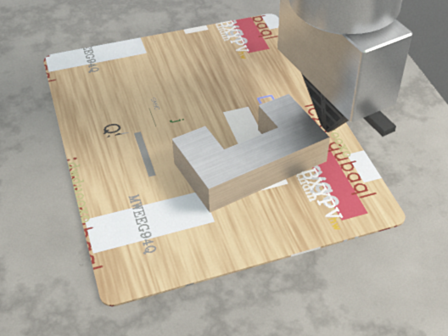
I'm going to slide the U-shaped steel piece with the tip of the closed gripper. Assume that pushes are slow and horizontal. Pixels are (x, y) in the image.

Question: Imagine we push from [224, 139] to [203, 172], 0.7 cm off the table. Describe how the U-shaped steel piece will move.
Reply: It slides, and turns counterclockwise by about 15° (seen from above).
